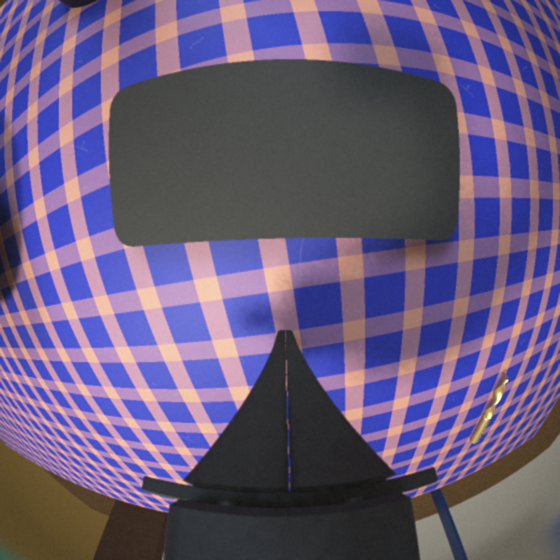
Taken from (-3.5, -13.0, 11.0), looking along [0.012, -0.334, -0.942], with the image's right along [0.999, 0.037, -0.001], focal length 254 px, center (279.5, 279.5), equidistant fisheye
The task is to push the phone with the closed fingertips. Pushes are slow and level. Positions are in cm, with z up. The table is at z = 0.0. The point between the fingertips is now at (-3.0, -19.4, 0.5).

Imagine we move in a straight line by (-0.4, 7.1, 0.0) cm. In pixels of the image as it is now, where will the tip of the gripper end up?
(283, 177)

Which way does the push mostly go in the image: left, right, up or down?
up

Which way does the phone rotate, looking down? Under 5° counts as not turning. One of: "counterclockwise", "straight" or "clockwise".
straight

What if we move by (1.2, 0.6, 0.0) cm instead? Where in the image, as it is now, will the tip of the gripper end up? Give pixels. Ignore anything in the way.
(311, 323)
